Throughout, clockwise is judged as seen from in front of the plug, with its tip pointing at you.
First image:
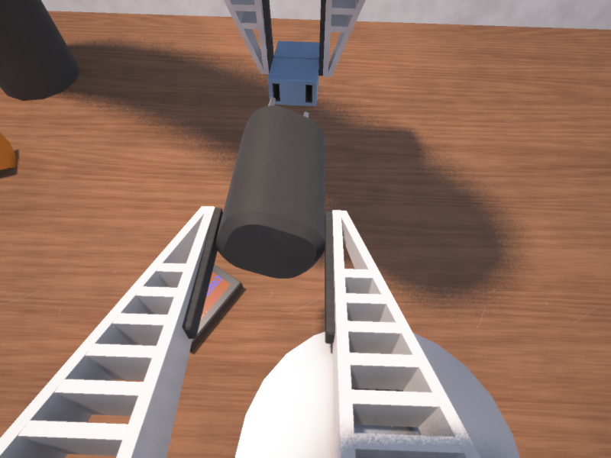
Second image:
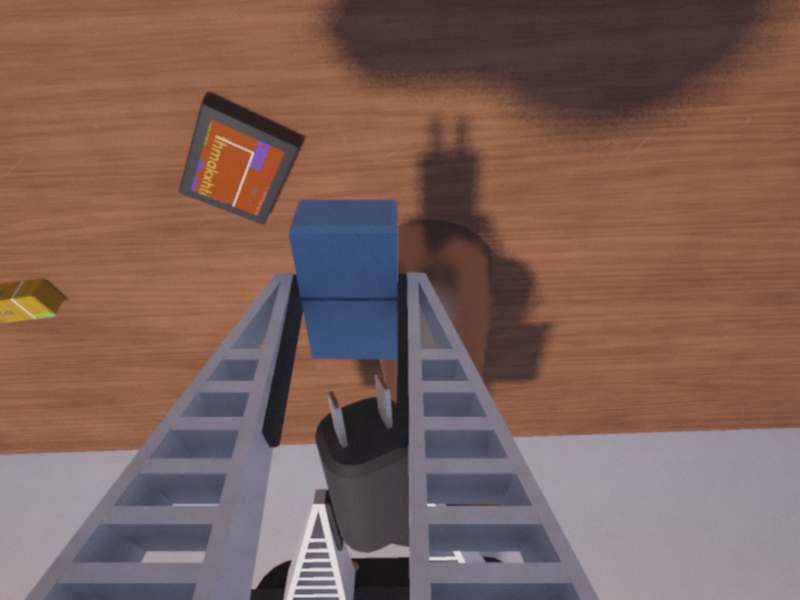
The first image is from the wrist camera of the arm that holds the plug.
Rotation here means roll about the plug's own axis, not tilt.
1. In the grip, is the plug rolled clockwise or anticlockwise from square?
anticlockwise
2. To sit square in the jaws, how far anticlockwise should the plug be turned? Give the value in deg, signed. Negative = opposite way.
-24
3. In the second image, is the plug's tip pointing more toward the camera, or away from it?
toward
